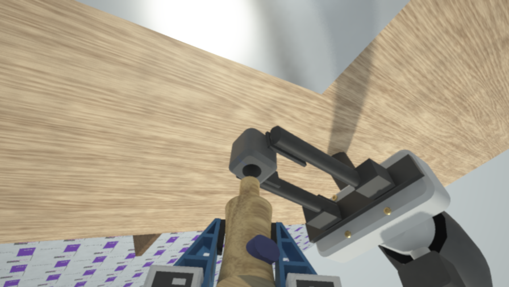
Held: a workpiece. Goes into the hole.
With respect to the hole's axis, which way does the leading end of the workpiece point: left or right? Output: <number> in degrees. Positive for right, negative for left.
-1
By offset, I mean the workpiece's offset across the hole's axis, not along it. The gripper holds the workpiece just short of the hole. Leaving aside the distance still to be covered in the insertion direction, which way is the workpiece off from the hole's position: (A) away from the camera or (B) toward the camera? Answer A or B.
B
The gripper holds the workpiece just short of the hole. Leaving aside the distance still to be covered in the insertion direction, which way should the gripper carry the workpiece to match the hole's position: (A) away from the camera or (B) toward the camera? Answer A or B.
A
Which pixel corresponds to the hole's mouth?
(251, 171)
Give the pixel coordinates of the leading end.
(249, 183)
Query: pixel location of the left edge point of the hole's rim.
(242, 170)
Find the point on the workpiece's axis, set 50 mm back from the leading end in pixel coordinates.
(246, 282)
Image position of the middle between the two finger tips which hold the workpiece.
(248, 224)
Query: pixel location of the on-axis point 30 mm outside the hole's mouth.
(248, 217)
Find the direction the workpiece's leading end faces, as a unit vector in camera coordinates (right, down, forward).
[0.01, -0.61, 0.79]
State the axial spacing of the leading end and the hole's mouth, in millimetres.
10.1 mm
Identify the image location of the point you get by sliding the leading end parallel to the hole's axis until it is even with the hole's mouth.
(250, 169)
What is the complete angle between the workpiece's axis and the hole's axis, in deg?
1 degree
